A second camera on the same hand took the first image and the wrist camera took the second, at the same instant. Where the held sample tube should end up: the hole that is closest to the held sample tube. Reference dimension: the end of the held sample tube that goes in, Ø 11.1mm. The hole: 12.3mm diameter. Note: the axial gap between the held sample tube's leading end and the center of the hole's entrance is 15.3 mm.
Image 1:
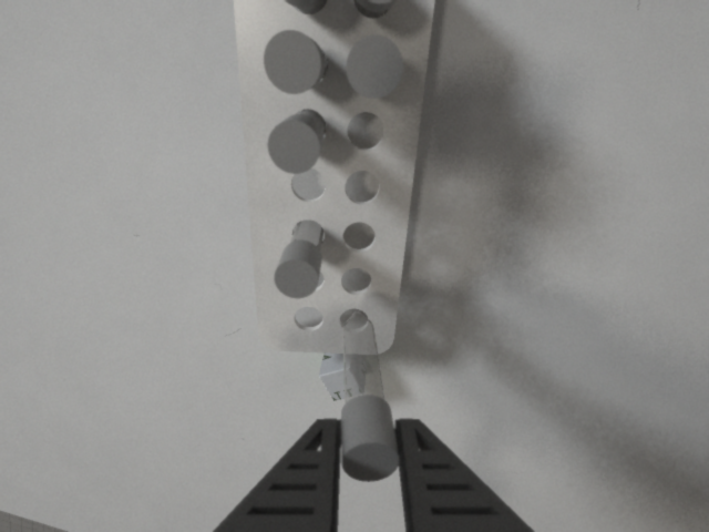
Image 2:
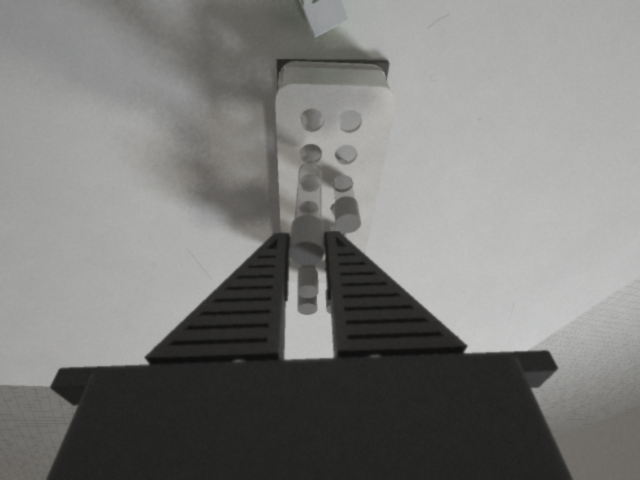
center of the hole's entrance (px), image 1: [356, 281]
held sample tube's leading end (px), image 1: [356, 314]
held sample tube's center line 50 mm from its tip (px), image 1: [366, 420]
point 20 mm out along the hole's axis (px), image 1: [356, 309]
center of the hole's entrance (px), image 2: [310, 154]
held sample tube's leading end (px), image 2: [310, 160]
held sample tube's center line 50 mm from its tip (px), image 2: [307, 231]
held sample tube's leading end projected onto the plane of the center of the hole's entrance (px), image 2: [310, 145]
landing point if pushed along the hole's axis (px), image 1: [356, 293]

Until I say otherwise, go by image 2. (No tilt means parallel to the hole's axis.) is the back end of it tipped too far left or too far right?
left

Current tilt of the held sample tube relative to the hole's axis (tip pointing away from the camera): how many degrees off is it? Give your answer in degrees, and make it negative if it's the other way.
-1

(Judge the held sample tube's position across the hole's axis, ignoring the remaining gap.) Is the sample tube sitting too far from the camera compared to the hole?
No

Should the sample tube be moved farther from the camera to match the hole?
Yes

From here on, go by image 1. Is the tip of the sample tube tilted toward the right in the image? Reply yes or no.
no

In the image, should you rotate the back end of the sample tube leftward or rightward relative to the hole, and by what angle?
Leftward, 3°
